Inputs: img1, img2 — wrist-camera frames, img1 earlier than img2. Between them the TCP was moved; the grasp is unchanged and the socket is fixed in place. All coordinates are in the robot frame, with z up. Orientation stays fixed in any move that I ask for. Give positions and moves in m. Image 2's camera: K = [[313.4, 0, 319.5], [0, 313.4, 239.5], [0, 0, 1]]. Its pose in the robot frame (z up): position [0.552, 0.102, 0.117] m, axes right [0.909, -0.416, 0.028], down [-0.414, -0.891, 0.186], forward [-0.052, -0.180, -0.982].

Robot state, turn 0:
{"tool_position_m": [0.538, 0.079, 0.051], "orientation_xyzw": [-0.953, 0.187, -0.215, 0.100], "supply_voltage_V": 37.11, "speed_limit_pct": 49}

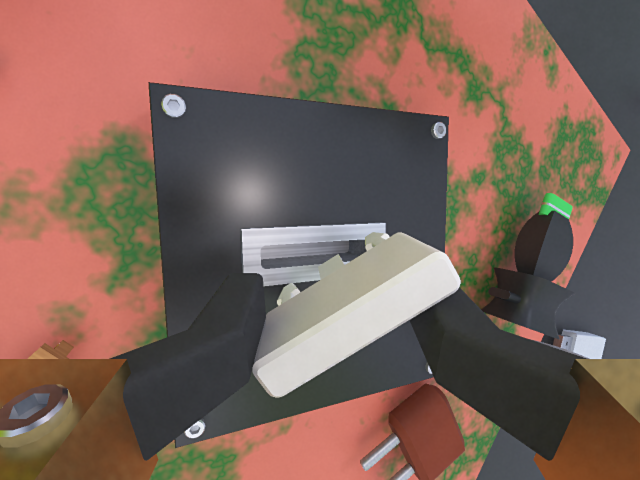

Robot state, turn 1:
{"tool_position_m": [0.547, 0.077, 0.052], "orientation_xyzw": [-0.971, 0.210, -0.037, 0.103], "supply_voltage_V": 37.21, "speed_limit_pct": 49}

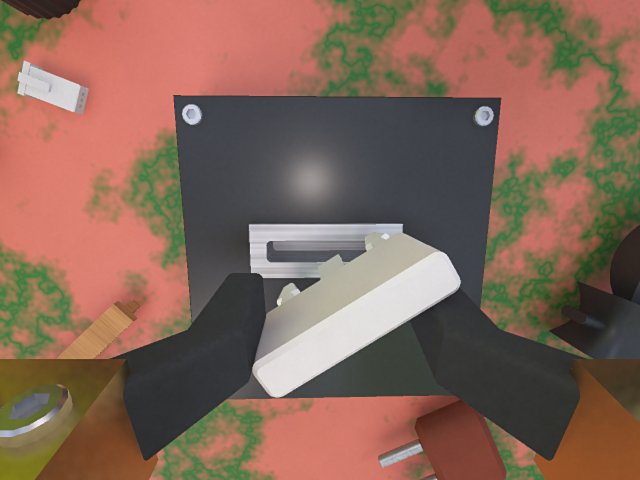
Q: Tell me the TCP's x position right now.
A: 0.547

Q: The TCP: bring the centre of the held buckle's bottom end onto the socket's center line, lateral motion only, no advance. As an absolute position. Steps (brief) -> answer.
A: Now at [0.547, 0.077, 0.052]
Move by [0.000, 0.004, 0.000]
x: 0.547 + 0.000 = 0.547
y: 0.077 + 0.004 = 0.081
z: 0.052 + 0.000 = 0.052
=> [0.547, 0.081, 0.052]

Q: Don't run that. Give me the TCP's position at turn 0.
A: [0.538, 0.079, 0.051]
